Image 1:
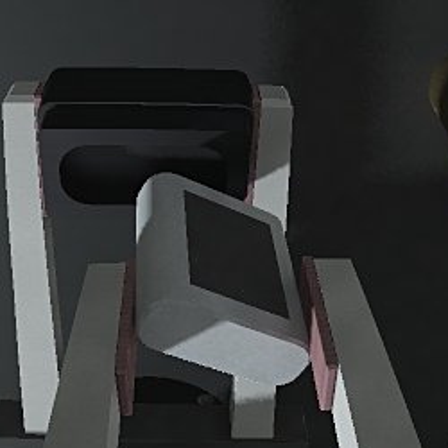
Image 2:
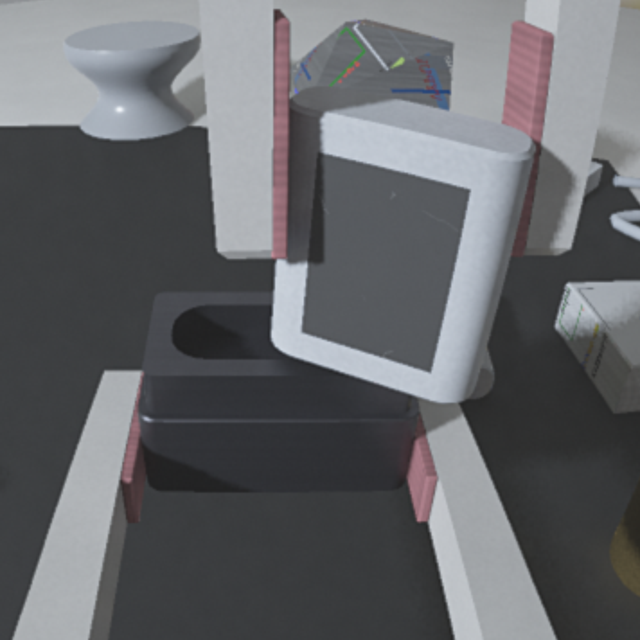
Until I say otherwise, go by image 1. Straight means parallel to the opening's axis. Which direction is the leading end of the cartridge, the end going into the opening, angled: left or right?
left

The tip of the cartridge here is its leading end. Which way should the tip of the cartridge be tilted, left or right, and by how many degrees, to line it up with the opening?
Right, 2 degrees

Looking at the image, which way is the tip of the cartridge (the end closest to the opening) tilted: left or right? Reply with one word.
left

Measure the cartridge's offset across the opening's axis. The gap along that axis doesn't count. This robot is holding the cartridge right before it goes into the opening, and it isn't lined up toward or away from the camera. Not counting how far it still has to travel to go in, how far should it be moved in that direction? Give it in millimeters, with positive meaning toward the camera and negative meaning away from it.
+8 mm

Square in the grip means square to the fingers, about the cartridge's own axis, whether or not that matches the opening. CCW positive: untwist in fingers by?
+29°

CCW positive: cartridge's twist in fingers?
-29°

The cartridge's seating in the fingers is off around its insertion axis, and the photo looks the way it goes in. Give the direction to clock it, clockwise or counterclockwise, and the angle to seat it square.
counterclockwise, 29°

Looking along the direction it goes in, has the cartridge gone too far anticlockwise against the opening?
No

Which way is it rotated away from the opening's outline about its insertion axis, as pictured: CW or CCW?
CW

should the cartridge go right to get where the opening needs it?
no

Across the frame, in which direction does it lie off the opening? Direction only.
right
